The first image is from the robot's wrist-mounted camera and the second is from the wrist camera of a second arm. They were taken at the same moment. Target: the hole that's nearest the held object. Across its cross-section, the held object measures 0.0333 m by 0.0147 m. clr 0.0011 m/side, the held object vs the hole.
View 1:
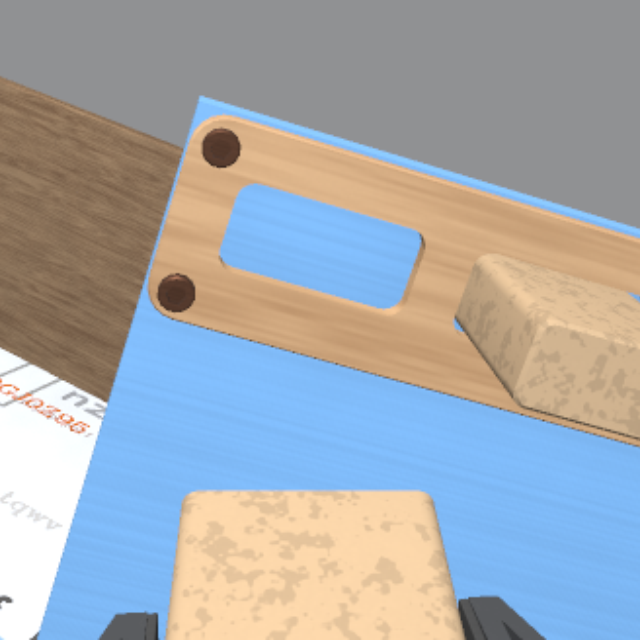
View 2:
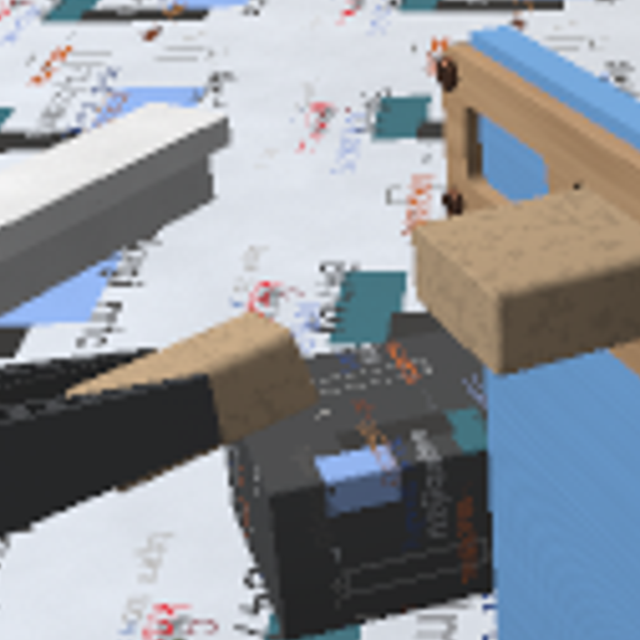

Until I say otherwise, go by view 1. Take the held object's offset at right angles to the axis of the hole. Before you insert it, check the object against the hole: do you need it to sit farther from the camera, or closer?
Closer

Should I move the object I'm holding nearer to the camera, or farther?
I should move it nearer.

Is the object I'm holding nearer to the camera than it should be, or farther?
It's farther than it should be.

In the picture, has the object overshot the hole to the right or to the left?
It has overshot to the left.

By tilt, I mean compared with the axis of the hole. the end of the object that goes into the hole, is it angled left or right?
right

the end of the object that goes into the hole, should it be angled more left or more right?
left

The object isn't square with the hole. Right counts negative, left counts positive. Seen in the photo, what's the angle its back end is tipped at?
6°

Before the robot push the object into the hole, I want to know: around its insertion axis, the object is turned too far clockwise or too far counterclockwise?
Too far counterclockwise

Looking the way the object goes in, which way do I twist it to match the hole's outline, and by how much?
Clockwise, 18°

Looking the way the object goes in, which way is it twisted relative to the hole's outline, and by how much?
Counterclockwise, 18°

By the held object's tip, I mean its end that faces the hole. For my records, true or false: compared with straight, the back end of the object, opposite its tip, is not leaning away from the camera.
False
